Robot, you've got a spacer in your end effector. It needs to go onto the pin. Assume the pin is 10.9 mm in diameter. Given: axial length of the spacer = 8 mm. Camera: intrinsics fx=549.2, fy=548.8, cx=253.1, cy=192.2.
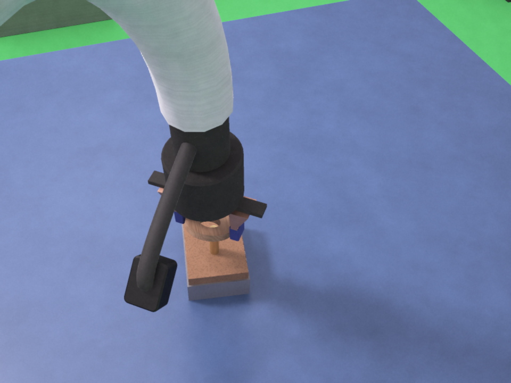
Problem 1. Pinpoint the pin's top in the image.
(213, 228)
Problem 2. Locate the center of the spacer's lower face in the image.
(209, 227)
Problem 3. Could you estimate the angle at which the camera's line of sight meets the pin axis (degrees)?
38
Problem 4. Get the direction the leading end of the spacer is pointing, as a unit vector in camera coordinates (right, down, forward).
[-0.17, 0.86, 0.49]
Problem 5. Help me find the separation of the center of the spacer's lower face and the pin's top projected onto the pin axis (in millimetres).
19.5
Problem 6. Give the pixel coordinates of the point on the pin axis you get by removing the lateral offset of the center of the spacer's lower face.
(213, 217)
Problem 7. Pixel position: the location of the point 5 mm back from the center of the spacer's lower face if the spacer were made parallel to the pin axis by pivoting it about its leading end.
(209, 224)
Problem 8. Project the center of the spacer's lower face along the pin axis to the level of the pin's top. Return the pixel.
(209, 238)
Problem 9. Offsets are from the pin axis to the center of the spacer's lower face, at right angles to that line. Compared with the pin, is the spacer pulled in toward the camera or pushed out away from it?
Pulled in
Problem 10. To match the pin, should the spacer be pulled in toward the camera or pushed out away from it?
Pushed out
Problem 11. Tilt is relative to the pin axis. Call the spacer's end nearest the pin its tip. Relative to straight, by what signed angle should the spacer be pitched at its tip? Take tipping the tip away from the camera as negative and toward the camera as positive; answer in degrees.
-18°
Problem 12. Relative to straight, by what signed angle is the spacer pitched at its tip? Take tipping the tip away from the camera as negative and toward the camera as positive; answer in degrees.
+18°
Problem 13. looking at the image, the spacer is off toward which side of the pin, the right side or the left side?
the left side
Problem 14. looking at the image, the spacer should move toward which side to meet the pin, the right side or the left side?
the right side
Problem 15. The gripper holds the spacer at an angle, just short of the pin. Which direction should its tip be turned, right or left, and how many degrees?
Right, 9 degrees
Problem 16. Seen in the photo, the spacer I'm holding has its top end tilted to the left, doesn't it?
No
